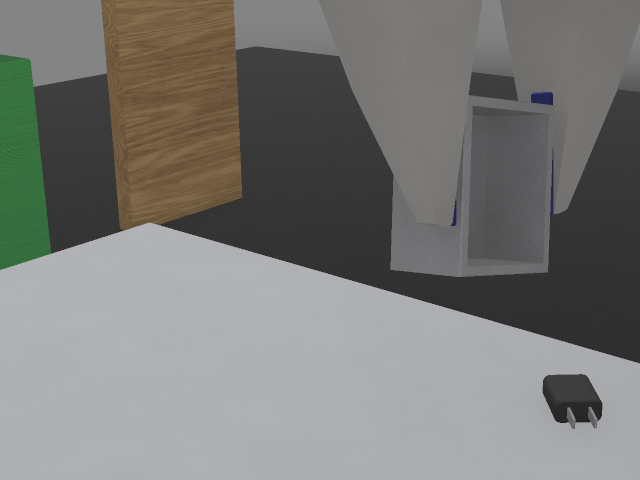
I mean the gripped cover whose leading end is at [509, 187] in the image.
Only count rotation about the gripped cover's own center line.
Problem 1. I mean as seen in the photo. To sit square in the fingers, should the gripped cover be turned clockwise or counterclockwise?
Counterclockwise
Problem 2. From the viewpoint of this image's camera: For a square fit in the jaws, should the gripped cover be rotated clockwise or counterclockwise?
Counterclockwise
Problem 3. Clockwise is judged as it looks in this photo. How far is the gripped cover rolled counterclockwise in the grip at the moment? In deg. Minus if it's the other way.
-4
